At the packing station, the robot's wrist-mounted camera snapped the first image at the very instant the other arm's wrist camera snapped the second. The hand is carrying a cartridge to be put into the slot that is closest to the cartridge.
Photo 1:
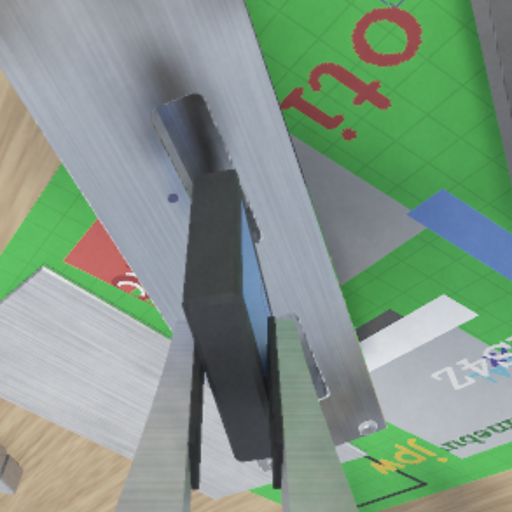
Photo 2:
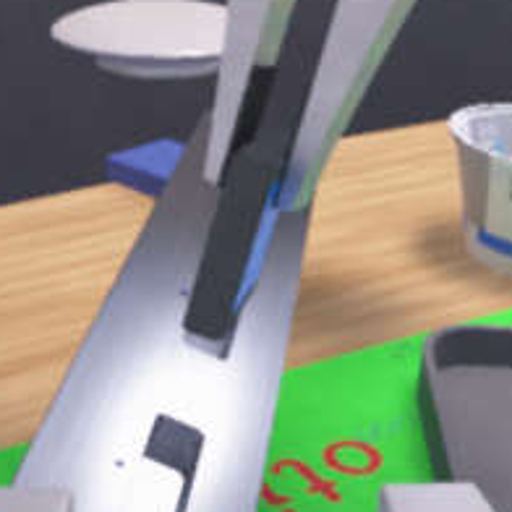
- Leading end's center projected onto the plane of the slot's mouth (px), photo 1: (229, 228)

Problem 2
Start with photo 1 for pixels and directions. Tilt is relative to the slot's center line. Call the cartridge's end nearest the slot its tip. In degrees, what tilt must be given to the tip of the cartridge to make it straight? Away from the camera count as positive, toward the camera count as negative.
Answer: -8.5°

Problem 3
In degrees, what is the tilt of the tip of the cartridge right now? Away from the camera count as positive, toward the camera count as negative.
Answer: +8.5°
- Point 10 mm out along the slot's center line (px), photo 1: (221, 216)
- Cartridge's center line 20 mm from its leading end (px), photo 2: (247, 218)
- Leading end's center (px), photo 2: (219, 310)
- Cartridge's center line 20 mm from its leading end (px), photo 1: (236, 320)
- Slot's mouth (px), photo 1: (211, 182)
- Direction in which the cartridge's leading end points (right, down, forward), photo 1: [-0.01, -0.58, 0.81]

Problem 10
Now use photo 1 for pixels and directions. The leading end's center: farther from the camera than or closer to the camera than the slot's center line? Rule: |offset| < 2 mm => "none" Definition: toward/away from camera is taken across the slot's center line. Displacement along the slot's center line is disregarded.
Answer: Farther

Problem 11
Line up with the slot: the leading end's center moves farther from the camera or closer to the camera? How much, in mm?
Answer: 13 mm closer
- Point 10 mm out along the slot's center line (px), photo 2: (236, 271)

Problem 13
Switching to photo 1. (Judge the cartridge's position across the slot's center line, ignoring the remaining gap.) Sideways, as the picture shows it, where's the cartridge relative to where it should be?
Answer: Too far right

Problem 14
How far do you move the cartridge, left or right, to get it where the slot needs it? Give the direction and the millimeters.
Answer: 1 mm left
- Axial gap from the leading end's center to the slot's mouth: 7 mm

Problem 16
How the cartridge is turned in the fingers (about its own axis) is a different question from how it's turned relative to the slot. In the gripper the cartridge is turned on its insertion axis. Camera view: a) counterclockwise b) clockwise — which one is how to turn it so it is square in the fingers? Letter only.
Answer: b

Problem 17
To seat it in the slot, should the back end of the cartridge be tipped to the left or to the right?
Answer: right

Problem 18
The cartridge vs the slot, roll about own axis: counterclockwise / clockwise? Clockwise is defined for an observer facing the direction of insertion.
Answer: Clockwise
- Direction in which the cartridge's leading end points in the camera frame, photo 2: [-0.28, 0.88, 0.39]
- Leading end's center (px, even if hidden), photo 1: (235, 250)
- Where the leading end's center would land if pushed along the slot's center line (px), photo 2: (206, 336)
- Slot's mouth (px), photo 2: (217, 309)

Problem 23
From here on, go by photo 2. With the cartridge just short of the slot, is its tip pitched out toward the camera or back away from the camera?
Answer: Out toward the camera

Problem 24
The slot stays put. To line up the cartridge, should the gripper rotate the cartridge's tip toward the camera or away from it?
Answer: Rotate the tip 8.9° away from the camera.
